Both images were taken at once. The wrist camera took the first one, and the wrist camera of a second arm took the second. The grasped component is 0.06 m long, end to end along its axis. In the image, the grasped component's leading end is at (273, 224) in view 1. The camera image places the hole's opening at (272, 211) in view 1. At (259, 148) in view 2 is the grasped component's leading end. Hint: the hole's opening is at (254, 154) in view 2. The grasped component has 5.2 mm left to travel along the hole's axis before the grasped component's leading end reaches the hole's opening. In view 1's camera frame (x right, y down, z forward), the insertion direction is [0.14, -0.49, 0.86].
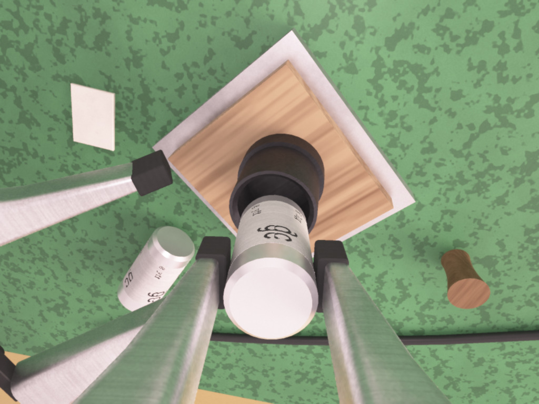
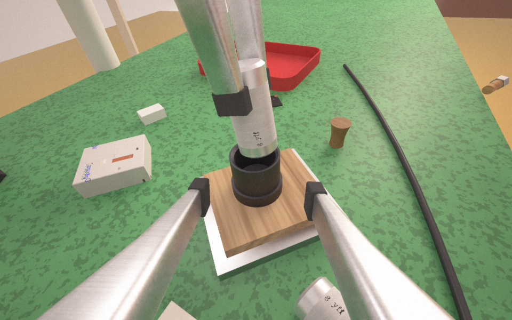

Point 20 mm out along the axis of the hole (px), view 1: (265, 236)
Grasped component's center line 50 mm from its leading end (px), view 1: (271, 285)
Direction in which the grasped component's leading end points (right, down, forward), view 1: [0.02, -0.34, 0.94]
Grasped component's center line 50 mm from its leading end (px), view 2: (244, 81)
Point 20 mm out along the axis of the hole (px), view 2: (252, 132)
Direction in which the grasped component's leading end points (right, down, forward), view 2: [0.19, 0.82, 0.54]
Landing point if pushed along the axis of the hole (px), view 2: (259, 154)
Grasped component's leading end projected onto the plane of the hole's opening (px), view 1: (274, 218)

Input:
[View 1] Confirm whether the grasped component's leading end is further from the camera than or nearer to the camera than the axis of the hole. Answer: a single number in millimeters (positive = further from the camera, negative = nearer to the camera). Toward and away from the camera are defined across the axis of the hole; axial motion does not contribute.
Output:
3

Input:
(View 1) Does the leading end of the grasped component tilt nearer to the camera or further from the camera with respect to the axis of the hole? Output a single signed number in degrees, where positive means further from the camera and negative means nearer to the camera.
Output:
11.3

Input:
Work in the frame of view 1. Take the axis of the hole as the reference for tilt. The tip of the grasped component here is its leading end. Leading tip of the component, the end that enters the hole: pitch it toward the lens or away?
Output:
Toward the lens

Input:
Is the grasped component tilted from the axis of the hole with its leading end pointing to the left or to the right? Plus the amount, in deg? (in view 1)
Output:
Left, 4.6°

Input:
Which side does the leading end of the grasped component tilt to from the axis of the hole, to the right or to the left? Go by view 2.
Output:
Right
